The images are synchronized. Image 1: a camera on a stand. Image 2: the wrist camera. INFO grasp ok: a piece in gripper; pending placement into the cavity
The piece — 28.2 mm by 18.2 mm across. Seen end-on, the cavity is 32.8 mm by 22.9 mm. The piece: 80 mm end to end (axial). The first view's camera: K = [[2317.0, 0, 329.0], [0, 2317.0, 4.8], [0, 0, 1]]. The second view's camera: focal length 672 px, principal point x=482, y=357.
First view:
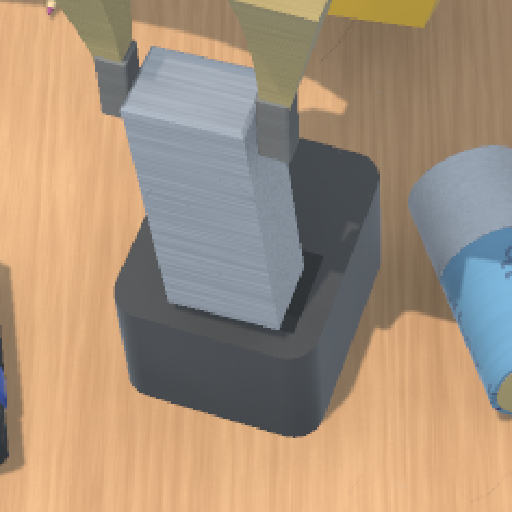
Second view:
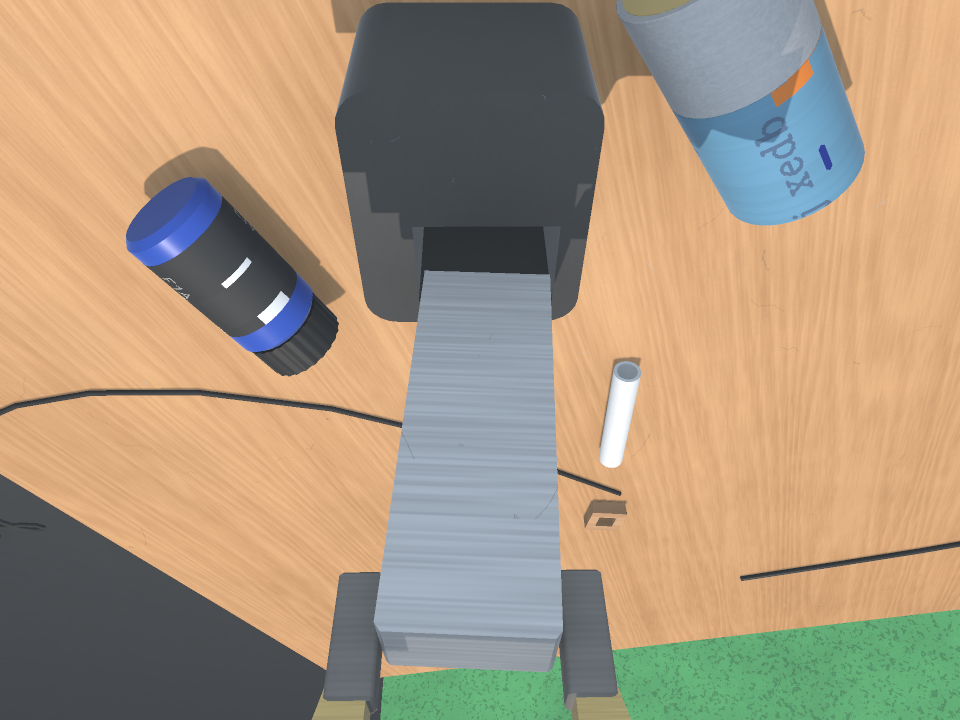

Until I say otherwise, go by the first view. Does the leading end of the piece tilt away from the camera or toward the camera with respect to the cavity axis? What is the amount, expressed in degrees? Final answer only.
toward, 1°

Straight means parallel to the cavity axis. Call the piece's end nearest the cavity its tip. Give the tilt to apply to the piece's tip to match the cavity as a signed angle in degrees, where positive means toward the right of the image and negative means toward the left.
-3°

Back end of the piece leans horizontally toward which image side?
Left

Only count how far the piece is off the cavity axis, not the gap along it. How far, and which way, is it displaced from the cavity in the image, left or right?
2.3 mm left

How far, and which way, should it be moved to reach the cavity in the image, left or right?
2.3 mm right

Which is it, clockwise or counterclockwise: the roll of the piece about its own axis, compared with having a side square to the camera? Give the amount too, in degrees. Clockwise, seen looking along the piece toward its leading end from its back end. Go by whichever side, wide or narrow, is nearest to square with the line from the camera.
clockwise, 30°

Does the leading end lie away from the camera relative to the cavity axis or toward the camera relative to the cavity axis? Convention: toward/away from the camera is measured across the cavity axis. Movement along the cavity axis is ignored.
toward

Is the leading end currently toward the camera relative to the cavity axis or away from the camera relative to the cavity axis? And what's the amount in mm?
toward, 5.4 mm
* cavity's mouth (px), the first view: x=245, y=276
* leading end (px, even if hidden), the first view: x=236, y=286
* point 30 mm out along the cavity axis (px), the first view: x=238, y=210
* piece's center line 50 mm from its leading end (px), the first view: x=212, y=168
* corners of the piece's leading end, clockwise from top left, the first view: x=197, y=246, x=299, y=271, x=276, y=327, x=173, y=301
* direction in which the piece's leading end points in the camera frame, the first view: [0.08, 0.62, 0.78]
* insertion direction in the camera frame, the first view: [0.02, 0.61, 0.79]
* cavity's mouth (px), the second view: x=486, y=265
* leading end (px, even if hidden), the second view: x=486, y=298
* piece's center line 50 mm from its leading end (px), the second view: x=477, y=485
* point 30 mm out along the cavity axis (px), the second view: x=488, y=363
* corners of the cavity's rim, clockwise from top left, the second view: x=412, y=226, x=560, y=226, x=552, y=300, x=418, y=301
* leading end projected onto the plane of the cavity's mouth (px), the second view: x=486, y=284
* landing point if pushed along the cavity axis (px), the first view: x=237, y=296
